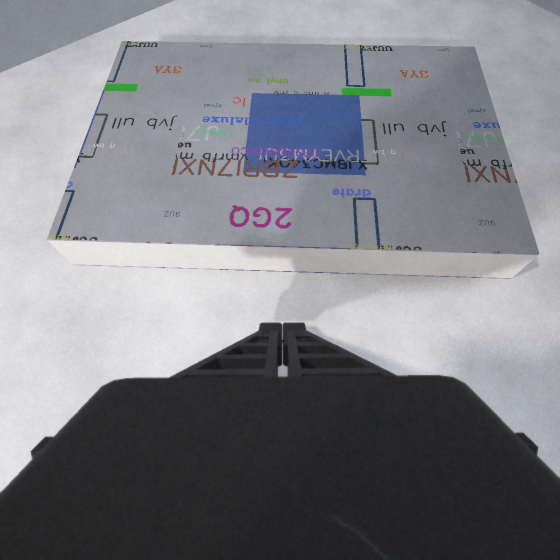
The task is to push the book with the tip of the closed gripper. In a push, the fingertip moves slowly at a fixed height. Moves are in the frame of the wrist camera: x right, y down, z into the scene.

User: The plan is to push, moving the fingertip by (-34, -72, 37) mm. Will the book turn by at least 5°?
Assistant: Yes
